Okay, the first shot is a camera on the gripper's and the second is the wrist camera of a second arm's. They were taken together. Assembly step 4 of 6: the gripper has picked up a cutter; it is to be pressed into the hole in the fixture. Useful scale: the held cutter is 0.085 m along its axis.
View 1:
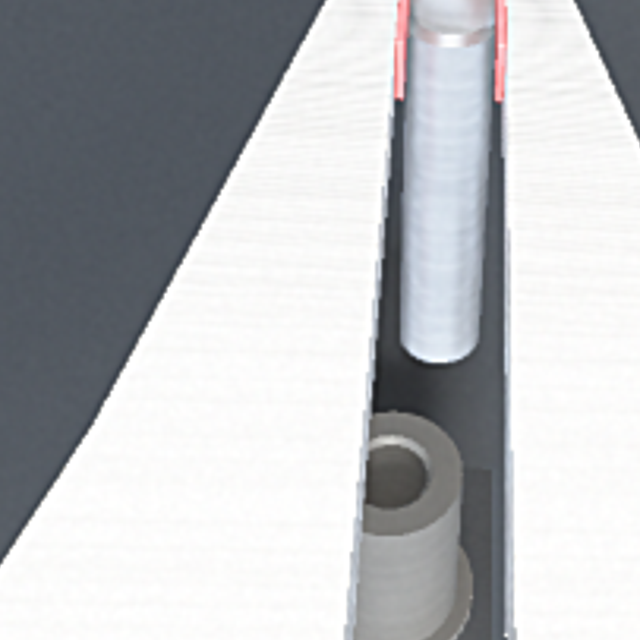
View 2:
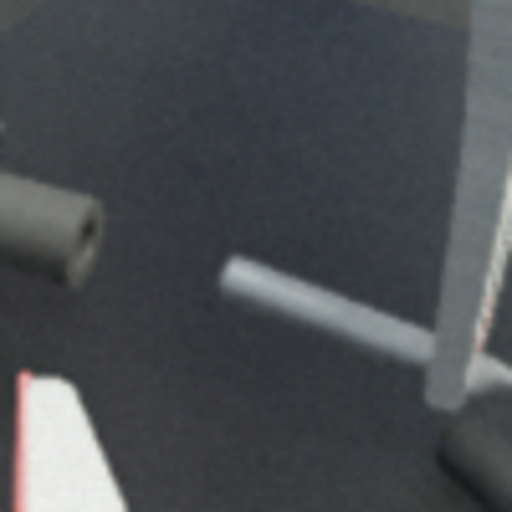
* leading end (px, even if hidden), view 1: (439, 339)
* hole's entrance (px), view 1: (390, 471)
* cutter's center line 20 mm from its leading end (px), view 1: (445, 180)
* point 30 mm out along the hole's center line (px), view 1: (392, 287)
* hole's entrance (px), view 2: (86, 244)
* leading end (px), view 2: (224, 277)
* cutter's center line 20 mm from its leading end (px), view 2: (333, 319)
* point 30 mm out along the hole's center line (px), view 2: (243, 290)
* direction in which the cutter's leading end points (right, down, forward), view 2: [-0.90, -0.37, 0.24]
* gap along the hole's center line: 27 mm
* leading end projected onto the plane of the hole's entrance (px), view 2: (77, 233)
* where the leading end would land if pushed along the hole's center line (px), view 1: (433, 506)
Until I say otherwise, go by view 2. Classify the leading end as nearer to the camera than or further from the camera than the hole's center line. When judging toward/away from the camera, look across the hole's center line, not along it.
nearer
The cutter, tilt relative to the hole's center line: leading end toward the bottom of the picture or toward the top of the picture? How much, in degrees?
5° up
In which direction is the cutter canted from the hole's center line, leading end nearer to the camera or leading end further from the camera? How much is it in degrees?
2° nearer
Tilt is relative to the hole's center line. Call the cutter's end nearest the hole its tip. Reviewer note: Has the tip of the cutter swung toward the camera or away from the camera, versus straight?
The tip has swung 2° toward the camera.
